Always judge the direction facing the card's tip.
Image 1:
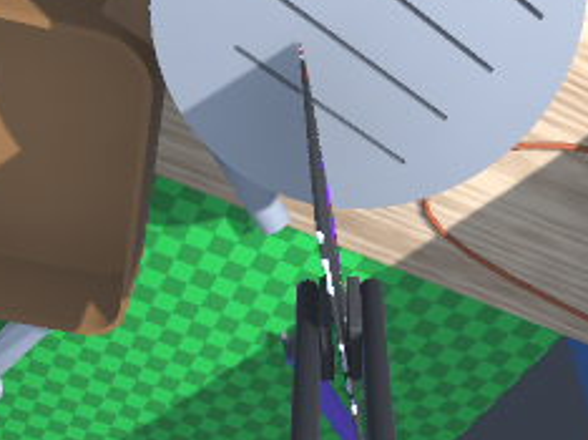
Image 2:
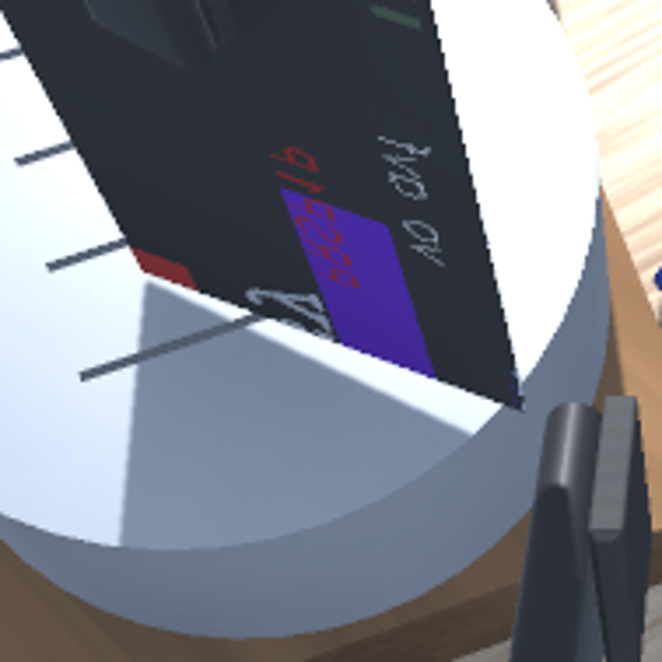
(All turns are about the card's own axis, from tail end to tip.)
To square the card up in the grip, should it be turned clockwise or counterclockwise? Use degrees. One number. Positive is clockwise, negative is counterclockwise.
-7

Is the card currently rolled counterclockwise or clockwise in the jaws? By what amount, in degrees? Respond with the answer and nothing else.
Clockwise, 7 degrees
